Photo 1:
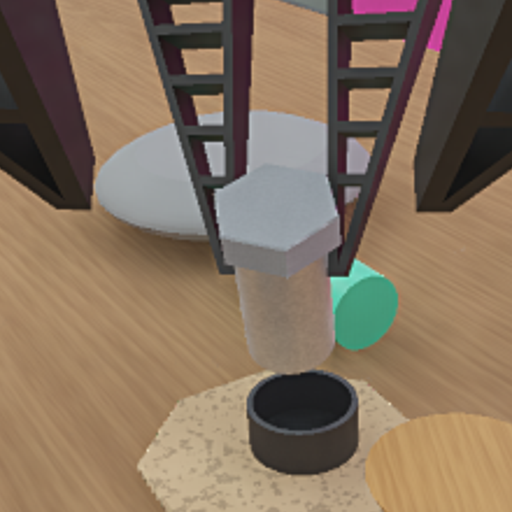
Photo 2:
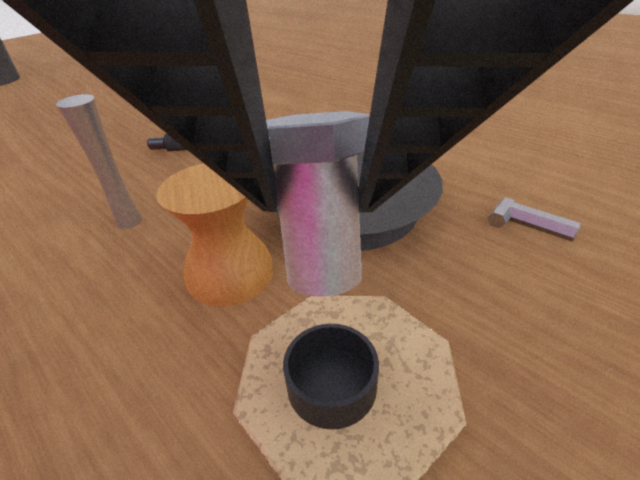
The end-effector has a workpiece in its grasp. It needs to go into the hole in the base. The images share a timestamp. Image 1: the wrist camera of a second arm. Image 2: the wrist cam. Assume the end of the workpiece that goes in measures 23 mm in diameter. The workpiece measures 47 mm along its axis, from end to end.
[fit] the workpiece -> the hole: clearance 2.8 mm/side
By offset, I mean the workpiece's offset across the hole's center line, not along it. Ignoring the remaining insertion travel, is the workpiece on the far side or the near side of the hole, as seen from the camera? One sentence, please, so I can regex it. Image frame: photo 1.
It is on the near side.
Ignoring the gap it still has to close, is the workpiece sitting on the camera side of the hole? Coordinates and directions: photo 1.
Yes
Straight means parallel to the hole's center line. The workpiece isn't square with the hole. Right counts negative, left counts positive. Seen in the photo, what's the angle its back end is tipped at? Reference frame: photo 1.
2°
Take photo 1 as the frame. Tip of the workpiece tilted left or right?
Right
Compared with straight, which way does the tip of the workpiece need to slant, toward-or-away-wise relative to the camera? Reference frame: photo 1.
Toward the camera
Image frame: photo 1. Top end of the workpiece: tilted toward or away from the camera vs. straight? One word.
toward
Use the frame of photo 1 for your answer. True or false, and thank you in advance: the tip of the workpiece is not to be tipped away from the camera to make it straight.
True
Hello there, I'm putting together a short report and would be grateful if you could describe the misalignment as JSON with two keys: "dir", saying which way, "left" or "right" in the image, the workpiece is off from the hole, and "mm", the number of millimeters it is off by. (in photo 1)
{"dir": "left", "mm": 2}
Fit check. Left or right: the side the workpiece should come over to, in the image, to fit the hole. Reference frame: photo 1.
Right
